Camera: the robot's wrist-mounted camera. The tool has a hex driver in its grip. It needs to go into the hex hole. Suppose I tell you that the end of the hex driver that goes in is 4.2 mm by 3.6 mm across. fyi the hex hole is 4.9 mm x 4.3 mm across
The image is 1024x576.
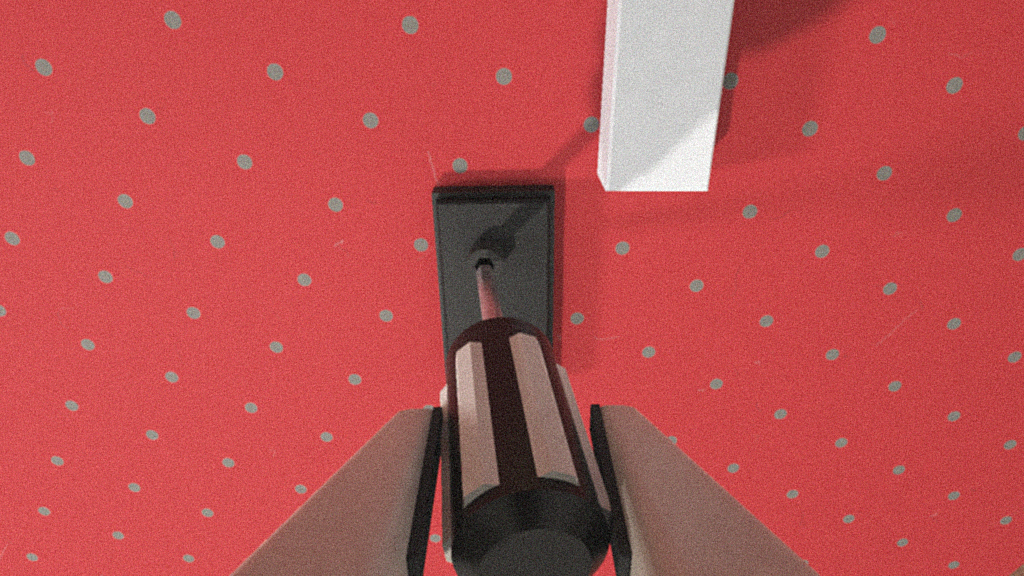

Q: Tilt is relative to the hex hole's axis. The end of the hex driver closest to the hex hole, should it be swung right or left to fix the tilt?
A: It should be swung right.
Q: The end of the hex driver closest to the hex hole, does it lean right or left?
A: It leans left.
